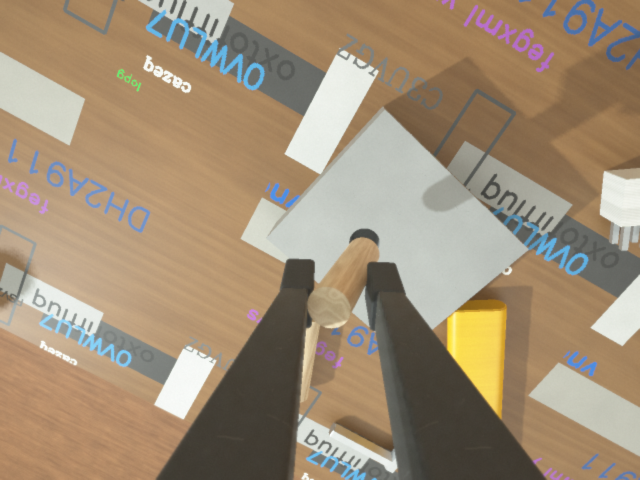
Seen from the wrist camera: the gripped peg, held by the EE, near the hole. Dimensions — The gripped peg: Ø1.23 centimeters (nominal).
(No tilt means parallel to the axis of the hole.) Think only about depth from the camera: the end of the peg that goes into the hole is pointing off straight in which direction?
Away from the camera
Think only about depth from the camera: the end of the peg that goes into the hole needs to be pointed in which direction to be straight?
Toward the camera
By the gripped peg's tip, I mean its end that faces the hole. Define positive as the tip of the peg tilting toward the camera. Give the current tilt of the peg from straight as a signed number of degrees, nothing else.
-3
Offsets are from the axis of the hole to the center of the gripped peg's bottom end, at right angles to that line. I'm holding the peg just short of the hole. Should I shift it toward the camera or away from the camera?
I should shift it away from the camera.
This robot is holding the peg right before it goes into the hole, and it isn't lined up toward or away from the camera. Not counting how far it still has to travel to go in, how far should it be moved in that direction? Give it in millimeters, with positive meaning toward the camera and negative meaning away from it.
-3 mm
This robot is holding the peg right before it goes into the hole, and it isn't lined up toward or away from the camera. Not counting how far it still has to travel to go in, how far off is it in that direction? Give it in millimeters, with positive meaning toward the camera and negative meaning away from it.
+3 mm
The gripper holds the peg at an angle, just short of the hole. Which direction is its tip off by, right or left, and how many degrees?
Right, 11 degrees
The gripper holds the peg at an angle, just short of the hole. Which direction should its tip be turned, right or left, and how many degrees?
Left, 11 degrees
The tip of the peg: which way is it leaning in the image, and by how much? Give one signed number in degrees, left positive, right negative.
-11°
